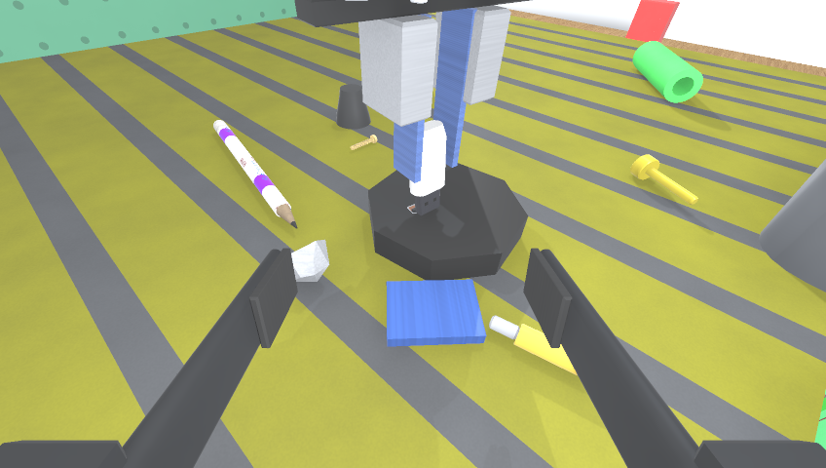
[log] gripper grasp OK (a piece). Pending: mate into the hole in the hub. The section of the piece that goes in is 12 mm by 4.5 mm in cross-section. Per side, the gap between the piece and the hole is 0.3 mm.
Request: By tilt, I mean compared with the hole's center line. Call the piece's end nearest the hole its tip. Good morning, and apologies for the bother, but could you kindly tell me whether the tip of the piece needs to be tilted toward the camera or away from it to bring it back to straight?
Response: Away
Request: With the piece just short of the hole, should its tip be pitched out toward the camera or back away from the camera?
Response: Back away from the camera
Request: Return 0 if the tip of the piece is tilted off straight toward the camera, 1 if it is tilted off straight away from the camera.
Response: 0
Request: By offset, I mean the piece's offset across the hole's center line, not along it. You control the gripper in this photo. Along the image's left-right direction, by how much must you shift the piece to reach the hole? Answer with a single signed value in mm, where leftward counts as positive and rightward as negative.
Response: +3.2 mm
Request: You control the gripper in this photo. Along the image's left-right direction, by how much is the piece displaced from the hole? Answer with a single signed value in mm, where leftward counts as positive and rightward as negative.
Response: -3.2 mm
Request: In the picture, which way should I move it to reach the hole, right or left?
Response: left
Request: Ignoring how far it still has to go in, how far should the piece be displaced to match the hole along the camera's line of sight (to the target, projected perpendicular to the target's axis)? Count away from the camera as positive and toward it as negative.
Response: +3.7 mm
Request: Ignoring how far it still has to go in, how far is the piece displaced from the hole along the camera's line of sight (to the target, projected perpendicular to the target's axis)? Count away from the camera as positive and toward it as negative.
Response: -3.7 mm
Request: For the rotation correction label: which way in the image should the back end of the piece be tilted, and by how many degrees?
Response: Right, 4°
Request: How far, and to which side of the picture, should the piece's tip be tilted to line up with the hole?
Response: 4° to the left
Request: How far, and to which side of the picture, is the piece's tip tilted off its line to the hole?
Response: 4° to the right
